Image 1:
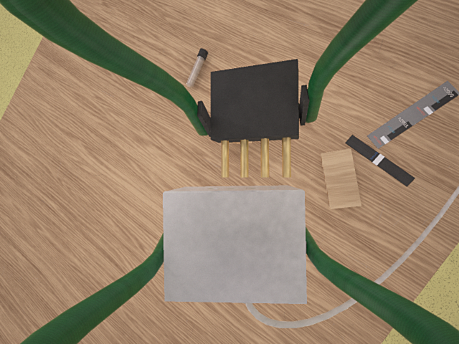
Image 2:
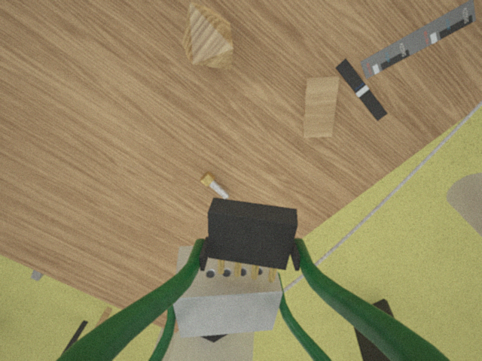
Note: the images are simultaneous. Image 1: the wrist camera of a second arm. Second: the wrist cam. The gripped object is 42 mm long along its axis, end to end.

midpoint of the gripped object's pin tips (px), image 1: (254, 177)
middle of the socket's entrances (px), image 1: (242, 188)
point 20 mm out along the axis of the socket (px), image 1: (241, 139)
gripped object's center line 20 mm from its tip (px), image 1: (254, 125)
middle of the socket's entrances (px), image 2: (234, 272)
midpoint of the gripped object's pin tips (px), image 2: (245, 275)
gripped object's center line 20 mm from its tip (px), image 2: (248, 247)
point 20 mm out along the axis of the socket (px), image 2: (235, 246)
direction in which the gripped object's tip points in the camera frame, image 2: [-0.06, 0.82, 0.57]
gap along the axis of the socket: 4.5 mm
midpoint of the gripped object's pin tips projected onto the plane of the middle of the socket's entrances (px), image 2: (245, 280)
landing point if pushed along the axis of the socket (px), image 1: (254, 189)
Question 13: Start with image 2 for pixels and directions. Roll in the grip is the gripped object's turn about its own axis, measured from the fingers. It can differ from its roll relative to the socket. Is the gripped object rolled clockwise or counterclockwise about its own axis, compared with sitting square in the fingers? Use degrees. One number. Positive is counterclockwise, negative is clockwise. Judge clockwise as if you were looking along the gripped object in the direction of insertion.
-7
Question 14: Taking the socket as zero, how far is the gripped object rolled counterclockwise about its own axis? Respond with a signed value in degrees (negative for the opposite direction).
-14
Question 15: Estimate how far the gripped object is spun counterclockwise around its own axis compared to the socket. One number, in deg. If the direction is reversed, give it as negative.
-14
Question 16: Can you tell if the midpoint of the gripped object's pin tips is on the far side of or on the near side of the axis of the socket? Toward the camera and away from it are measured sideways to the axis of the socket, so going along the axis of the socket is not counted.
near side
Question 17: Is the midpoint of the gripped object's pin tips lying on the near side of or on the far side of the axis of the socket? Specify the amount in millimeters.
4.3 mm to the near side
